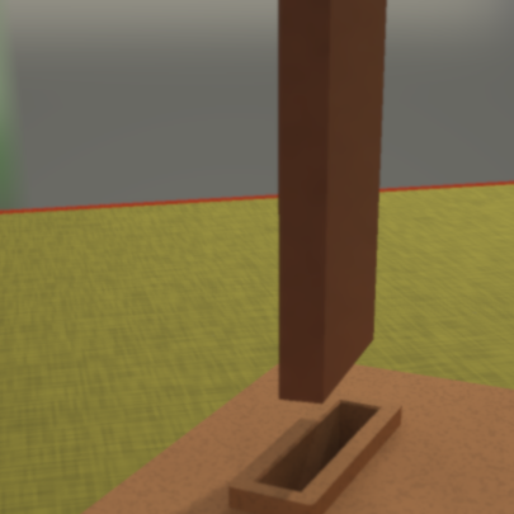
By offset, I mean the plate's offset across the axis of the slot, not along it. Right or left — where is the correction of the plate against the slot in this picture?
Left
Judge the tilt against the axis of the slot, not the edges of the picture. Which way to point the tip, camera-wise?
Away from the camera.
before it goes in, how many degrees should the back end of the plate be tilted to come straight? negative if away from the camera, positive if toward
+3°
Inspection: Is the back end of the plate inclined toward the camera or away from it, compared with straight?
The back end is inclined 3° away from the camera.
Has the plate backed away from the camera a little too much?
Yes
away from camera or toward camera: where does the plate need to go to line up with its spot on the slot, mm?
toward camera, 2 mm
